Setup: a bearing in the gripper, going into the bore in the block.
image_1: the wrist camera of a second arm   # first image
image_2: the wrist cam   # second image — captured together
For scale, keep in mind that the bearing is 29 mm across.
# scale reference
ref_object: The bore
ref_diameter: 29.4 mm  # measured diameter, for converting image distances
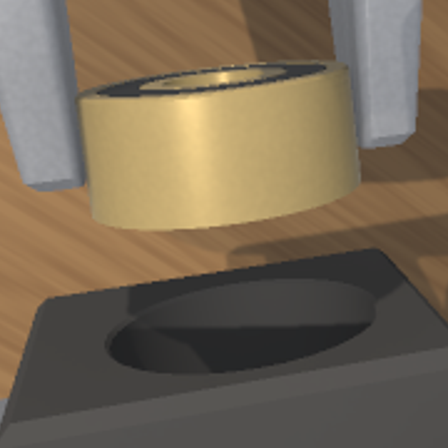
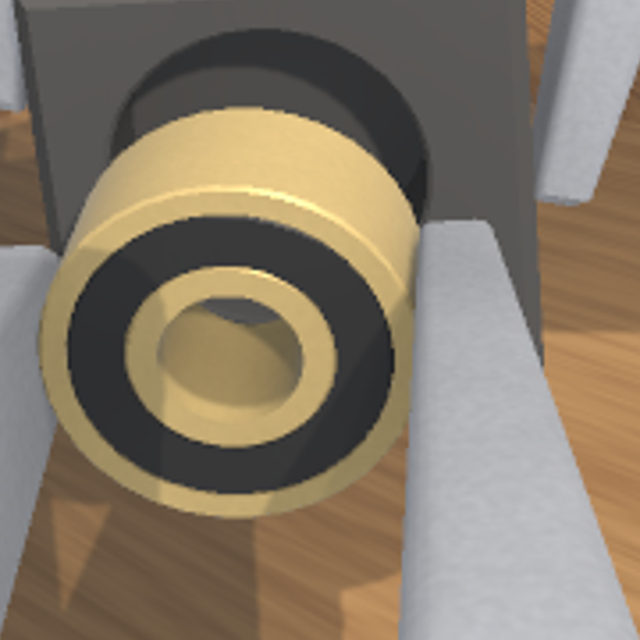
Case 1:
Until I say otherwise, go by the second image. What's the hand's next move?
It's lined up and straight, so push it straight in.

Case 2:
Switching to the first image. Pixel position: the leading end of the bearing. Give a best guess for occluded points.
(228, 194)

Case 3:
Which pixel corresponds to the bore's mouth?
(244, 320)

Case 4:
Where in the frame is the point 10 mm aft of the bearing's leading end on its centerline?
(216, 103)

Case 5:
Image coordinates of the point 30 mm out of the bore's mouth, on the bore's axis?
(210, 51)

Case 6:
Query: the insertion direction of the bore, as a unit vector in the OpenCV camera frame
[0.10, 0.98, 0.17]

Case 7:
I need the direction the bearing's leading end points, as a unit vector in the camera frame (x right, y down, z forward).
[0.10, 0.98, 0.17]

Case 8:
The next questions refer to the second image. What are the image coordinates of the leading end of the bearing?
(249, 267)

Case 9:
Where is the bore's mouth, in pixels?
(267, 181)

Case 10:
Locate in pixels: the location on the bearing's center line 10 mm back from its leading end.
(234, 338)

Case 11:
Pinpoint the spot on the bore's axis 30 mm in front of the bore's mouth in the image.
(225, 383)

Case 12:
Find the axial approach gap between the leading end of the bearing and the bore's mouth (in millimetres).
14.4 mm

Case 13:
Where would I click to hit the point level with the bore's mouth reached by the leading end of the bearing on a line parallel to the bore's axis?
(267, 181)

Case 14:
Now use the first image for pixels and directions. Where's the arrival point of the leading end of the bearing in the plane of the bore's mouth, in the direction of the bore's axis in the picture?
(244, 320)
